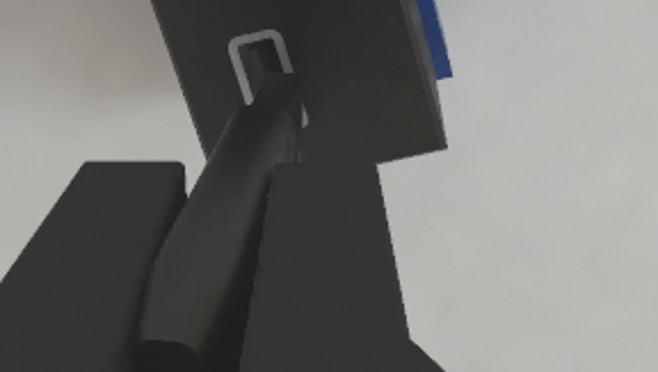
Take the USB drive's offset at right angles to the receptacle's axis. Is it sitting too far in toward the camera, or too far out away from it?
Too far out away from it
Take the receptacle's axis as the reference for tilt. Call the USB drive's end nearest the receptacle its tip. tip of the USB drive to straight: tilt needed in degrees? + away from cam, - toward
-4°
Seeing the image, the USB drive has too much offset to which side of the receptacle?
The right
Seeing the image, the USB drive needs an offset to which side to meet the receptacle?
The left
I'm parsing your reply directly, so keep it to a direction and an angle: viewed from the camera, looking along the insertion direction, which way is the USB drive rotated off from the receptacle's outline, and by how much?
clockwise 15°
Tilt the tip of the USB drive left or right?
Left
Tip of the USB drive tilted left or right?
Right
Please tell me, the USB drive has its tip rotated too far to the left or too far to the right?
Too far to the right.
